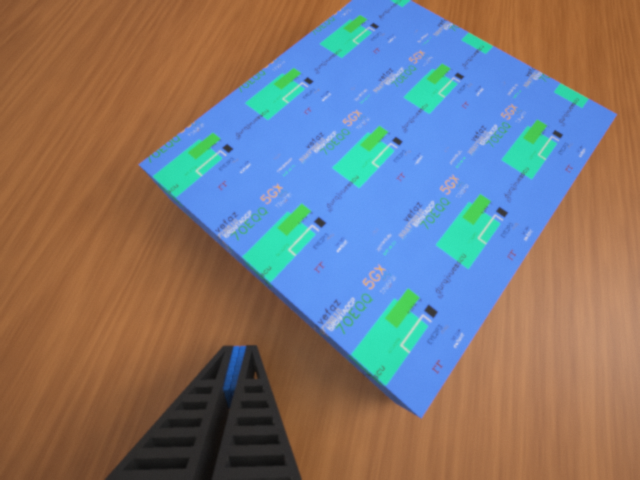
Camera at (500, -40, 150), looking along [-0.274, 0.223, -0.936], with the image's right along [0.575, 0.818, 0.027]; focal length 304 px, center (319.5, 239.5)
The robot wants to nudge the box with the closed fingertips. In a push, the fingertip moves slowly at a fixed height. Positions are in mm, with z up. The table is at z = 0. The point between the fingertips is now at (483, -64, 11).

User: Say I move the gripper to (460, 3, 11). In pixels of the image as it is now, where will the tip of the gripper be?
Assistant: (335, 231)

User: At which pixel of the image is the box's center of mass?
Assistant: (384, 159)

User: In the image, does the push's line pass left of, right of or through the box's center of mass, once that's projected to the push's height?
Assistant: Through it

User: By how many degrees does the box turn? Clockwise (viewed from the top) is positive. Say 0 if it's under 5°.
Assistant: 0
